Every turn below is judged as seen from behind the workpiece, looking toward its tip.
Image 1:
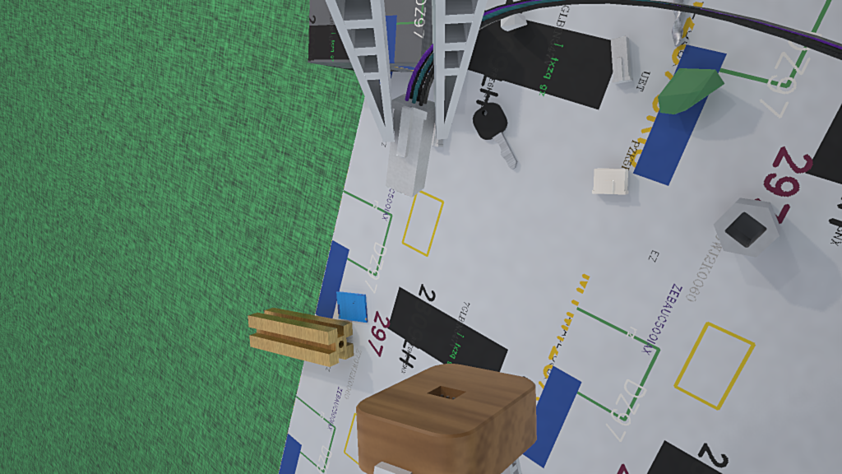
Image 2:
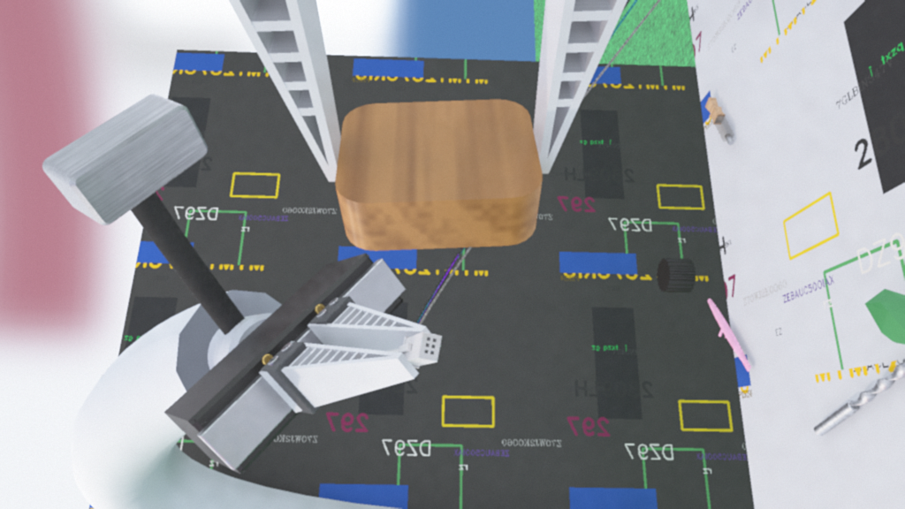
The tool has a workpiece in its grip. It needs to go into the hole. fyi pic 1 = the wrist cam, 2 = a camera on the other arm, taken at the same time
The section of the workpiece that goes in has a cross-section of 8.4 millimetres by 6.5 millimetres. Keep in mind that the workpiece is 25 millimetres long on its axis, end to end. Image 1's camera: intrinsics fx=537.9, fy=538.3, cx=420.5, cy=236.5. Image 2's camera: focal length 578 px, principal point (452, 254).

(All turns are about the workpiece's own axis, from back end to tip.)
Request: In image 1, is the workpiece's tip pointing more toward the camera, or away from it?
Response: away
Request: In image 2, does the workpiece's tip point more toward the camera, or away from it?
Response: toward
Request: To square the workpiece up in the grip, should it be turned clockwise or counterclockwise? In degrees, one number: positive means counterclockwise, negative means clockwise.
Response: 32
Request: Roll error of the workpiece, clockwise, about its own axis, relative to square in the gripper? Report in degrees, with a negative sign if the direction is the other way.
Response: 32
